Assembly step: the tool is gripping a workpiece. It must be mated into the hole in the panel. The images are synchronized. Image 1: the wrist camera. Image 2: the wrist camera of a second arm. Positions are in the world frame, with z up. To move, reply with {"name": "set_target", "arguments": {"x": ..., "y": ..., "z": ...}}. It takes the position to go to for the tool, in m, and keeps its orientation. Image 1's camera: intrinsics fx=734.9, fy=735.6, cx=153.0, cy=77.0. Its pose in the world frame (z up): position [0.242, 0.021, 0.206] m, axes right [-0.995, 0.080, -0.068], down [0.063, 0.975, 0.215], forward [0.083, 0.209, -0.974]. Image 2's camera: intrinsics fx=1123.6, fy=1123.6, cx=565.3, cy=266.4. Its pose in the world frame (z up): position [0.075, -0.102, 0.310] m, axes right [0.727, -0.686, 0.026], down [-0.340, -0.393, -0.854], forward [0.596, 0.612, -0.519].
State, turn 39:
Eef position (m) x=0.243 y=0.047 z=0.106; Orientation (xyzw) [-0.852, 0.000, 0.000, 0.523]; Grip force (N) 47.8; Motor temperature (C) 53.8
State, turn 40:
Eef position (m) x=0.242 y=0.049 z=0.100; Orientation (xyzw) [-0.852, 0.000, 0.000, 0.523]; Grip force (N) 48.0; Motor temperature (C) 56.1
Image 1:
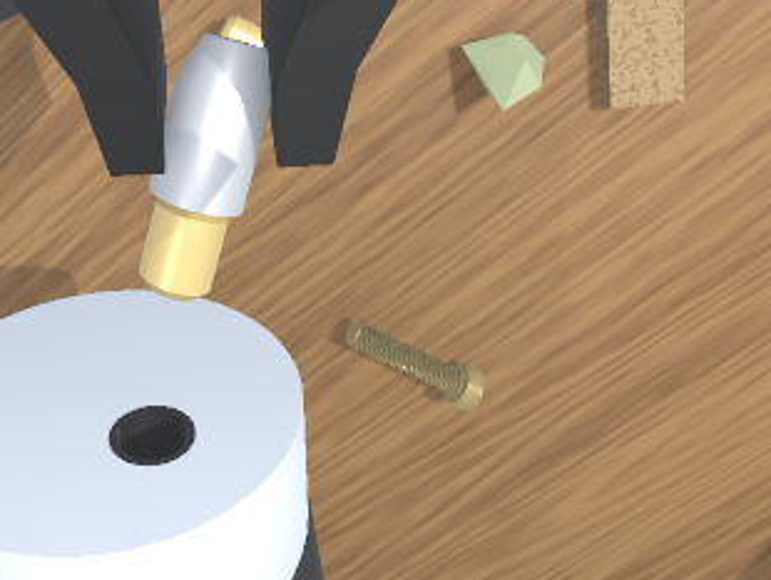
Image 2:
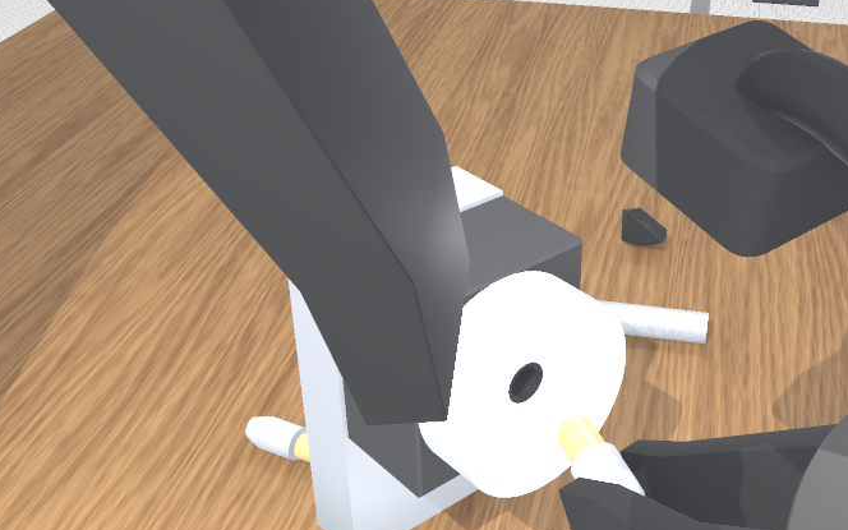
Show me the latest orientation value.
[-0.852, 0.000, 0.000, 0.523]
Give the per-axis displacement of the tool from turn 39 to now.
x=-0.001 y=0.002 z=-0.006
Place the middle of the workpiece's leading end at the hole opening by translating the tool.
{"name": "set_target", "arguments": {"x": 0.247, "y": 0.074, "z": 0.099}}
